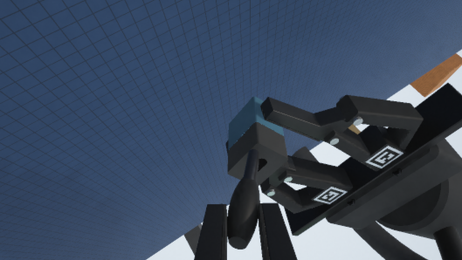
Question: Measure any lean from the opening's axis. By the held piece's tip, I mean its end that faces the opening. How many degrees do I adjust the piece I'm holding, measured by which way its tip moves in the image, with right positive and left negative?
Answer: -10.9°
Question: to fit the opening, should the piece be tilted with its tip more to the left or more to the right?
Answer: left
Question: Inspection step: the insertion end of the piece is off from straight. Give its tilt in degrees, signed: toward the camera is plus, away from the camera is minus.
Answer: 2.3°
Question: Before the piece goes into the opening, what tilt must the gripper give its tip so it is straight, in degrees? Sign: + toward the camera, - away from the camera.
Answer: -2.3°
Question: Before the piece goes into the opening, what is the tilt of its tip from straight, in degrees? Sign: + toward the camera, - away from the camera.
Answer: +2.3°
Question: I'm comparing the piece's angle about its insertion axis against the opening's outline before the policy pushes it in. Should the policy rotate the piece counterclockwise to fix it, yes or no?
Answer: No.
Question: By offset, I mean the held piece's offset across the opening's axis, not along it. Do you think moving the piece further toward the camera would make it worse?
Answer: Yes
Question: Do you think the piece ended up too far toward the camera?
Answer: Yes
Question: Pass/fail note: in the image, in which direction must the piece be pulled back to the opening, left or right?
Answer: Right
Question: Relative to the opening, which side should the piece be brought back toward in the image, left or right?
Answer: Right
